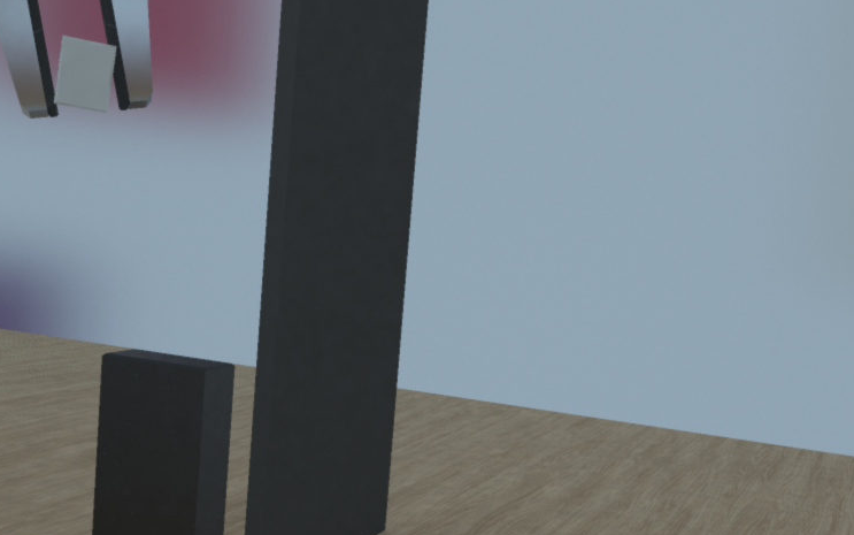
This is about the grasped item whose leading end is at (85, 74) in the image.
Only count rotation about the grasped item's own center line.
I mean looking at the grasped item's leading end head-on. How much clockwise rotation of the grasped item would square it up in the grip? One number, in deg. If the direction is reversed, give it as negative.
-17
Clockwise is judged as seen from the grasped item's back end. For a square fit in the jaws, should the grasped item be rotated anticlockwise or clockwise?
Clockwise
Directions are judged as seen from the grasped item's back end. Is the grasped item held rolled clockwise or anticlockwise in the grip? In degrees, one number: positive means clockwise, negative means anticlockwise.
-17
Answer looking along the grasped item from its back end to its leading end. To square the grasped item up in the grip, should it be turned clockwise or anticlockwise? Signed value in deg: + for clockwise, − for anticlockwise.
17
